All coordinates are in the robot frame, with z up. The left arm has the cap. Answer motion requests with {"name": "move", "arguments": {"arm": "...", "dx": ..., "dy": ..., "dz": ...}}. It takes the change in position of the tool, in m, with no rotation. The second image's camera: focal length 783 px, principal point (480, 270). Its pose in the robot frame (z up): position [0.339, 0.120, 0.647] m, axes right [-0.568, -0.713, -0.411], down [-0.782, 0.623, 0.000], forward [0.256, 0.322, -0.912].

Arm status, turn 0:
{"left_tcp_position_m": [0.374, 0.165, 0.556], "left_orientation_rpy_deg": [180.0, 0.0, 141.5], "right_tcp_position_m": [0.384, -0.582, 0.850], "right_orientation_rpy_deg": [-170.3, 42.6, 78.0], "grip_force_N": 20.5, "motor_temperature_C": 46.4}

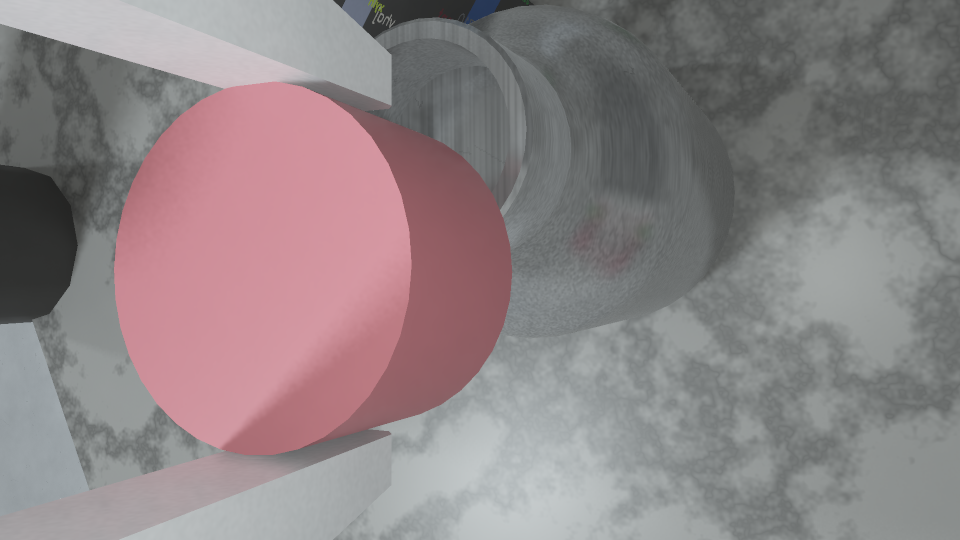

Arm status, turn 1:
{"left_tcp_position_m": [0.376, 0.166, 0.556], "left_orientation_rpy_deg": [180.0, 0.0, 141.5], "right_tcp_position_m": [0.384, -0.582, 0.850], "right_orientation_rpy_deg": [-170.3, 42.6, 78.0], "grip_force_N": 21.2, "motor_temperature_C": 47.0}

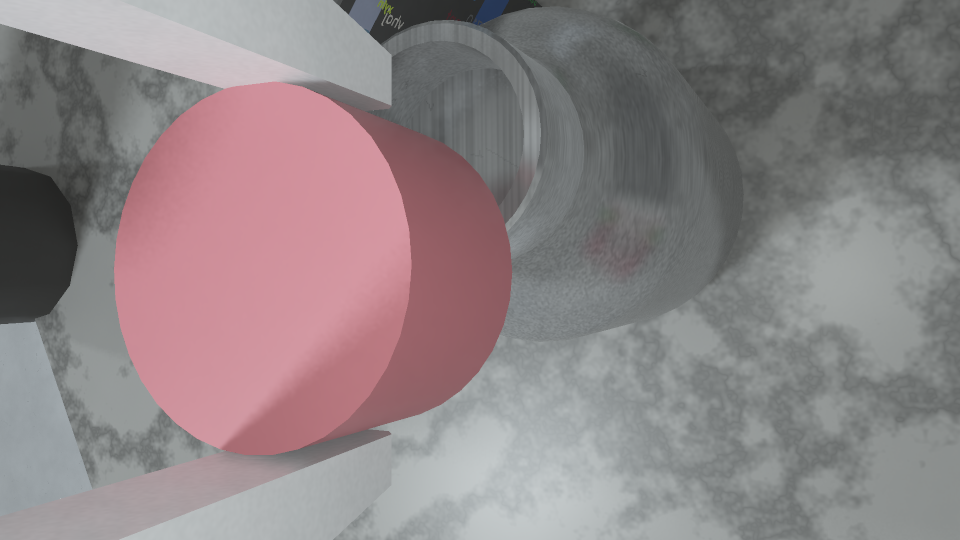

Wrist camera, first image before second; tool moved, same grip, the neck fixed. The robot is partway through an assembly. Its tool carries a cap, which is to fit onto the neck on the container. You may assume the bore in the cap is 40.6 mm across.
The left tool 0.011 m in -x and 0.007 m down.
{"name": "move", "arguments": {"arm": "left", "dx": -0.011, "dy": 0.000, "dz": -0.007}}
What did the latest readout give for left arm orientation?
[180.0, 0.0, 141.5]
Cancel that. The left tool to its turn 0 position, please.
{"name": "move", "arguments": {"arm": "left", "dx": -0.002, "dy": -0.001, "dz": 0.000}}
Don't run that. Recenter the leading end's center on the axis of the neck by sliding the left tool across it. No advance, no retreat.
{"name": "move", "arguments": {"arm": "left", "dx": 0.015, "dy": -0.015, "dz": 0.000}}
